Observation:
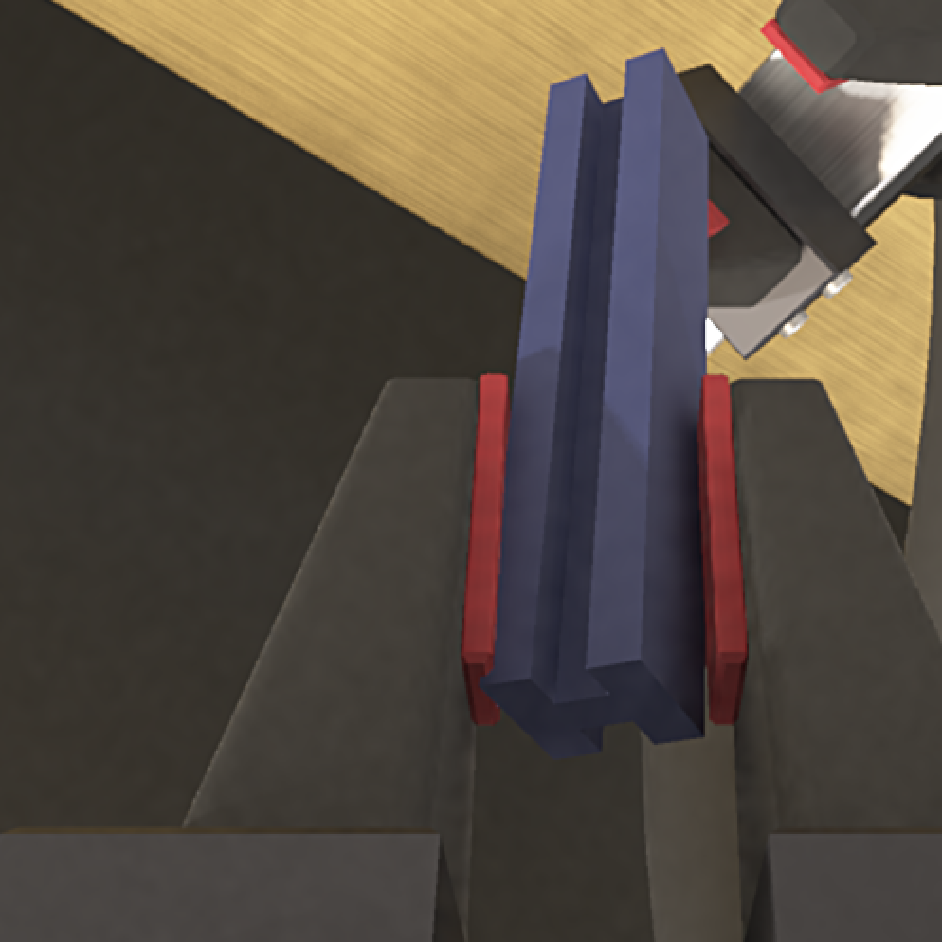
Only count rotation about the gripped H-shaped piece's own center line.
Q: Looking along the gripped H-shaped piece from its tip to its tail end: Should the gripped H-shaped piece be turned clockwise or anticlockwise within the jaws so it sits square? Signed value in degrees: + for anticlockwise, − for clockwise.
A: +24

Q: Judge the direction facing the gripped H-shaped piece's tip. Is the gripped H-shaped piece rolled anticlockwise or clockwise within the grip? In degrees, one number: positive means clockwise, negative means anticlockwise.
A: +24

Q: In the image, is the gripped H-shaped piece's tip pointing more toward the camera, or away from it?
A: Away
